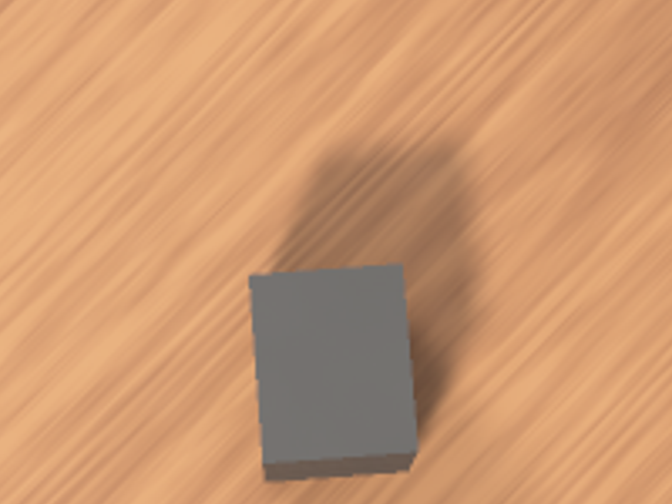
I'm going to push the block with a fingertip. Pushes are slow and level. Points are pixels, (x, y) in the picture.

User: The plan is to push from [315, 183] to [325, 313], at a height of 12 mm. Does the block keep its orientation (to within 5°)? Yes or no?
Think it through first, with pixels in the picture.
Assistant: In the picture, it goes mostly down.
The center of mass is at [331, 376].
The push's line passes through the center of mass.
Pushing down, through the center of mass, slides it with almost no turn.
Answer: Yes
